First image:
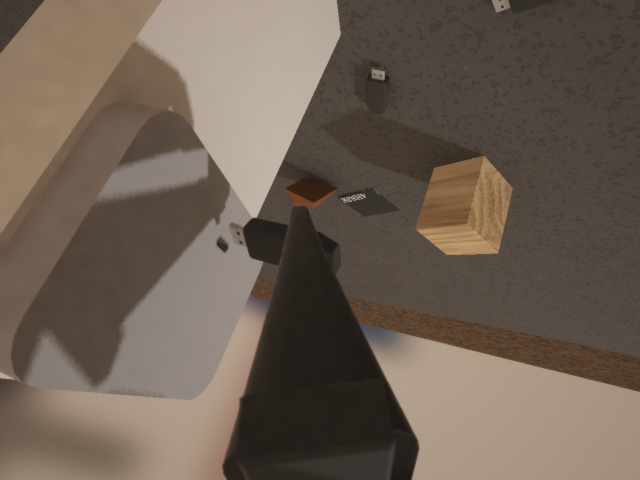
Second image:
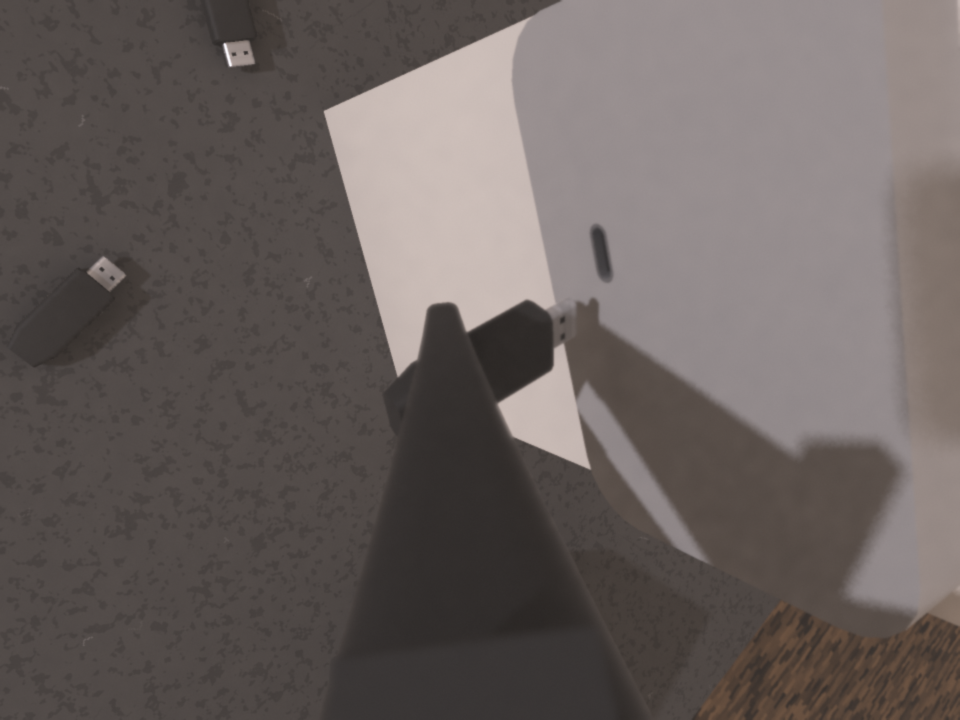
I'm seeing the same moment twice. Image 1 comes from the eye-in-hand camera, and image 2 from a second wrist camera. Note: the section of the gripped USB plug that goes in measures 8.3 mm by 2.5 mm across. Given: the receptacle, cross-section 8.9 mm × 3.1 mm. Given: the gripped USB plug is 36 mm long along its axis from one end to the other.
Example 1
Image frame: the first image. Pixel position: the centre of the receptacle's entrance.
[222, 244]

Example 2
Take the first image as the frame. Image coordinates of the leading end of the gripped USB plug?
[233, 233]

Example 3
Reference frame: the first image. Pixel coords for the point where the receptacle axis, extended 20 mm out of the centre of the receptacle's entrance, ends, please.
[275, 261]

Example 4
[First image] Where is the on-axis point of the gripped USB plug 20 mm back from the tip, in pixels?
[288, 247]

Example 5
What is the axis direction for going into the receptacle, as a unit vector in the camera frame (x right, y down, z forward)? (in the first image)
[-0.93, -0.26, 0.26]

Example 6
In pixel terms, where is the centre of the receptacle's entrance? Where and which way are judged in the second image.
[601, 253]

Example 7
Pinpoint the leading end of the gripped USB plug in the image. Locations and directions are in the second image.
[572, 316]

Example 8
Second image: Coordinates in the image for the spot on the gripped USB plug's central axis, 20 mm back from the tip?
[478, 370]

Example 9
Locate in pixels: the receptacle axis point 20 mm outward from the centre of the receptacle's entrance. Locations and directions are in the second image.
[503, 288]

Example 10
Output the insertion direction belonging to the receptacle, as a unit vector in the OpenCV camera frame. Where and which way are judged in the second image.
[0.84, -0.34, 0.43]

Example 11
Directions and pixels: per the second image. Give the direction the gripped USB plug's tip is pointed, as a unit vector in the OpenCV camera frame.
[0.80, -0.46, 0.39]

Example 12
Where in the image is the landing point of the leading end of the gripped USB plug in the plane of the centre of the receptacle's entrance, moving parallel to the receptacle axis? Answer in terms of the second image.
[602, 304]

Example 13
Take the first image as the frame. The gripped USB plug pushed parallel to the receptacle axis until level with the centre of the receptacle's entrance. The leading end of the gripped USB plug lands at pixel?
[215, 227]

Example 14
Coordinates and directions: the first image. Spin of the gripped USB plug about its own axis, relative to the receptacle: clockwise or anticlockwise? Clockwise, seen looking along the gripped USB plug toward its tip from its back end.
clockwise

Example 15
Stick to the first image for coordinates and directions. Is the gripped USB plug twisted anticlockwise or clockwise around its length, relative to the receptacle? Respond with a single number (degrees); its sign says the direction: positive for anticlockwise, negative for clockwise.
-25.6

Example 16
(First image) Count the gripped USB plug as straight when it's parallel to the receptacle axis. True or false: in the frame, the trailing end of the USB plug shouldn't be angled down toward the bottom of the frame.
False

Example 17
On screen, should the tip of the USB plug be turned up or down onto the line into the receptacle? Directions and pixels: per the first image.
up

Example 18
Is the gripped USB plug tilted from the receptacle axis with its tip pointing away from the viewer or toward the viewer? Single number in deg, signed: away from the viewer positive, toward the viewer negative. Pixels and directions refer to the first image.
7.6

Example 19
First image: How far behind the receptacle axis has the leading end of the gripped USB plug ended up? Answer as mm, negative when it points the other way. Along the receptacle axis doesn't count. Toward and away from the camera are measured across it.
-8.1

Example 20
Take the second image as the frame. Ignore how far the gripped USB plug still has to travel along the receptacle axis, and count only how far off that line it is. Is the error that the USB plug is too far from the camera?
Yes

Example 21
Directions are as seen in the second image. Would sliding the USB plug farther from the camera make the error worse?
Yes
